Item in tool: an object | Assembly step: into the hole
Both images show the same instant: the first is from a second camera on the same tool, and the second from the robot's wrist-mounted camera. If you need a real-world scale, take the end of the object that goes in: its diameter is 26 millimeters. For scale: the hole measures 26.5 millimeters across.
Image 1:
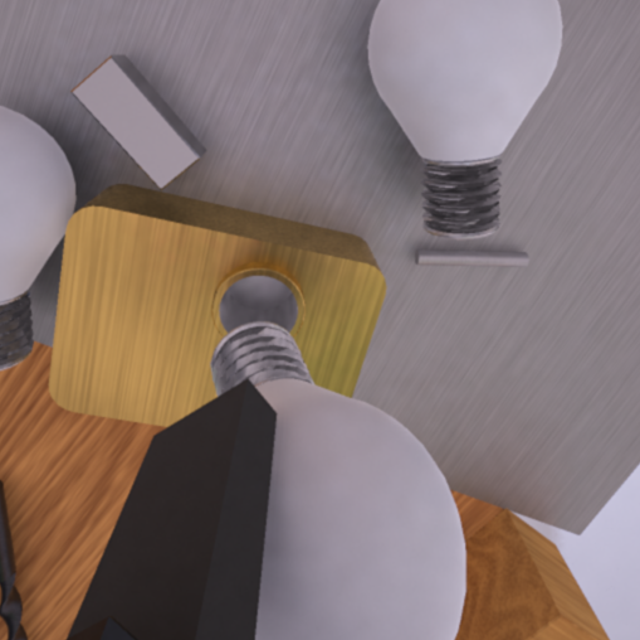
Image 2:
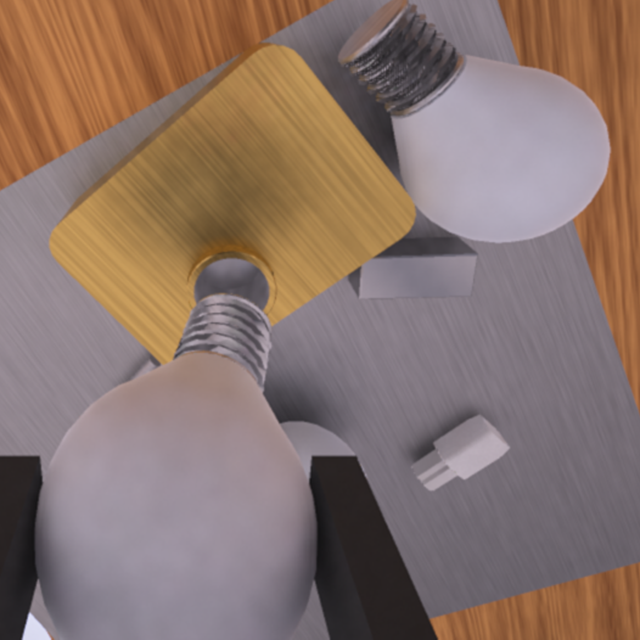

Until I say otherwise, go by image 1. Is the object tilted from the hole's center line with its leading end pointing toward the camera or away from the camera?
toward
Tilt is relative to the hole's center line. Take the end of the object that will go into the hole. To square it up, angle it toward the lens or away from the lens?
Away from the lens
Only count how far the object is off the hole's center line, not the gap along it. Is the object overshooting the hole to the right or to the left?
left
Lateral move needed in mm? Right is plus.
1 mm
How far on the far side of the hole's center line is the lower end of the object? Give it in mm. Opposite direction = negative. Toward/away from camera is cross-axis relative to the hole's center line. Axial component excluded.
2
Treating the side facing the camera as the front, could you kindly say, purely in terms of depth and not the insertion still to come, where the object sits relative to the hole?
Behind it
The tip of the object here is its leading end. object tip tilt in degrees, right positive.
-15
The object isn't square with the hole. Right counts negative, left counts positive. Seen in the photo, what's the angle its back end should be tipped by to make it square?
15°
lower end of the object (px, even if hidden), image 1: (253, 355)
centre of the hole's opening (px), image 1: (258, 311)
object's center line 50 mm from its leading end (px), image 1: (304, 503)
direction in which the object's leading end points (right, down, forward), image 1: [-0.31, -0.41, 0.86]
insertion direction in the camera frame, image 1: [-0.06, -0.32, 0.94]
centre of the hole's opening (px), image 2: (231, 292)
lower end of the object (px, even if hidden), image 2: (231, 325)
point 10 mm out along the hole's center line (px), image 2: (232, 307)
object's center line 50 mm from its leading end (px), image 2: (187, 475)
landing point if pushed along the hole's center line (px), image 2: (228, 287)
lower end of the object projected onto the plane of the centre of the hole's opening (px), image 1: (256, 317)
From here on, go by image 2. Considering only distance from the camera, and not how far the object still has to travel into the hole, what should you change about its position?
Move it farther from the camera
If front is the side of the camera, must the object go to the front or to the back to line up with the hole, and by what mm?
To the back, 2 mm.
